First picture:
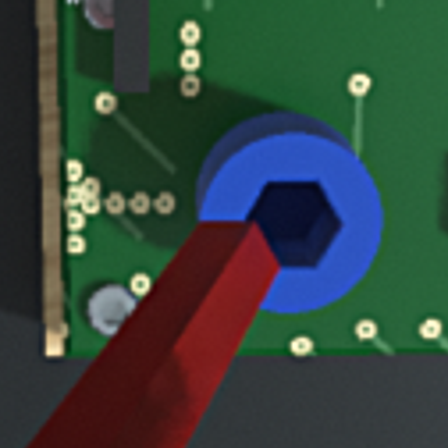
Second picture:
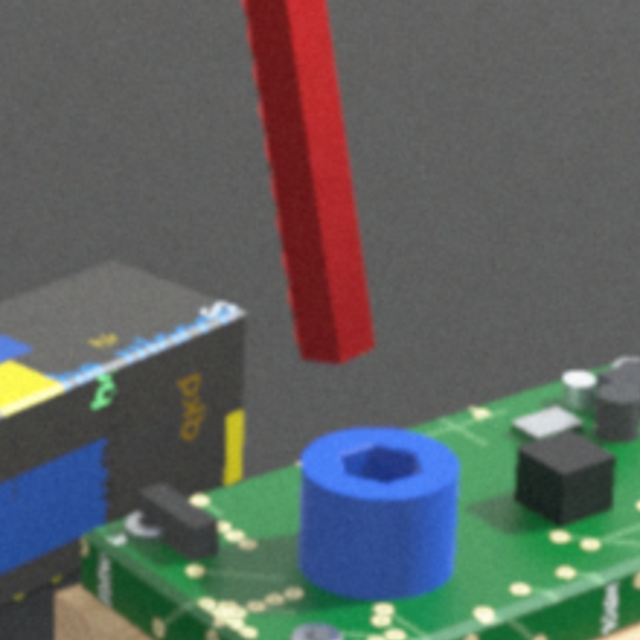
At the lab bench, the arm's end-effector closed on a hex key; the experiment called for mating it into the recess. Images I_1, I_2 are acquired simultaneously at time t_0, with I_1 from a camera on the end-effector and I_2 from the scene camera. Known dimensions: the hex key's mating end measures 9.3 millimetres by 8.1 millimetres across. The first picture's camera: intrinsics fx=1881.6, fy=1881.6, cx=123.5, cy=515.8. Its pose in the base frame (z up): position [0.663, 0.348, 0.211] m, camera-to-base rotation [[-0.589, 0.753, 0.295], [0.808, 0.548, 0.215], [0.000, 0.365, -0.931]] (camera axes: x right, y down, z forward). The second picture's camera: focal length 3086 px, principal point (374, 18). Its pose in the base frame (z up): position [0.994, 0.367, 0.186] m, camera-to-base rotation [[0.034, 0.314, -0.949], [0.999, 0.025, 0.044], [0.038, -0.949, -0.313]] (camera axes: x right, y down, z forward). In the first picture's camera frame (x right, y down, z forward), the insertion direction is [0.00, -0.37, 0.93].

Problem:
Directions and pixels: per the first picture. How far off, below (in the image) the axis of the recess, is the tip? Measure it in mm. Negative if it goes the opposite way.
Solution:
0.1
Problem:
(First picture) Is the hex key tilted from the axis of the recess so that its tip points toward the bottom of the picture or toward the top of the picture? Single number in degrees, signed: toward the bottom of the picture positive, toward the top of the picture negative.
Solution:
0
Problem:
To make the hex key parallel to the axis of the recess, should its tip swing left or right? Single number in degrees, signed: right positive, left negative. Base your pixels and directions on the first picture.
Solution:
-12
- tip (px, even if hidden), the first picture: (228, 264)
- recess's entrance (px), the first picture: (291, 224)
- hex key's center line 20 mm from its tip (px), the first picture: (189, 324)
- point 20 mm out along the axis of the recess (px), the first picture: (310, 276)
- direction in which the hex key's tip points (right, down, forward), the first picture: [0.20, -0.36, 0.91]
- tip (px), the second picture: (336, 346)
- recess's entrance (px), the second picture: (380, 463)
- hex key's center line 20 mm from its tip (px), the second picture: (311, 183)
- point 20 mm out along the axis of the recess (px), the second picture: (387, 296)
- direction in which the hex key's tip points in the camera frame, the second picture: [0.12, 0.90, 0.42]
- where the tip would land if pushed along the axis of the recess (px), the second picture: (331, 478)
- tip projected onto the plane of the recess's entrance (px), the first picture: (219, 225)
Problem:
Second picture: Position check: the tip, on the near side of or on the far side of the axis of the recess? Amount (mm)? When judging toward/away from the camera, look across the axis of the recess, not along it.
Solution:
4.3 mm to the near side
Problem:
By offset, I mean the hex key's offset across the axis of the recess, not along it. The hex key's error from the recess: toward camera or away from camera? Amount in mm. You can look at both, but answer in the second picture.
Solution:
Toward camera, 4.3 mm.
